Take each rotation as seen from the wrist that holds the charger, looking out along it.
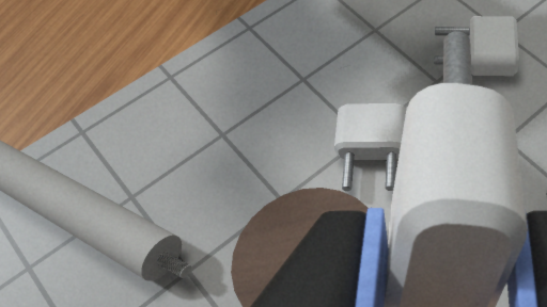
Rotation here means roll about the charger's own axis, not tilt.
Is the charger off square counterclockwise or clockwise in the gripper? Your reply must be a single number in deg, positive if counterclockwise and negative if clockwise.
-9.7
